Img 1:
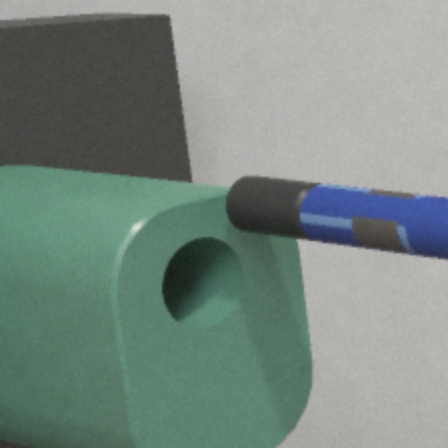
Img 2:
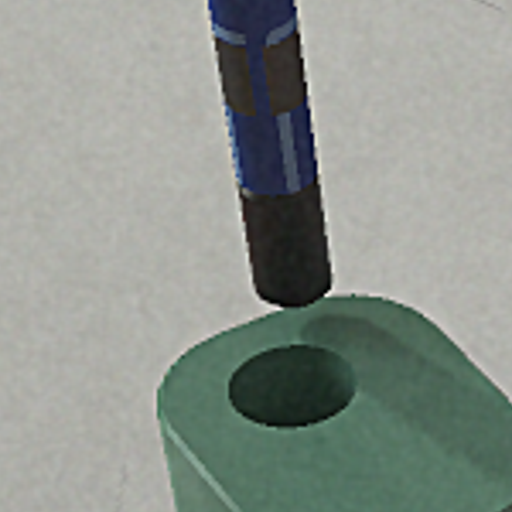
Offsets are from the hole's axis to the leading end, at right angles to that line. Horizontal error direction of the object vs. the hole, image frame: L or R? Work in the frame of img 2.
R
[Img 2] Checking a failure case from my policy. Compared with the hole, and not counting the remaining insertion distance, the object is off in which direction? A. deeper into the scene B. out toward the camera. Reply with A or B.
A
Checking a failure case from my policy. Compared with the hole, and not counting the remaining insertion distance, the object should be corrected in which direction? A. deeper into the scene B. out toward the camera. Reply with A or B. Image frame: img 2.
B
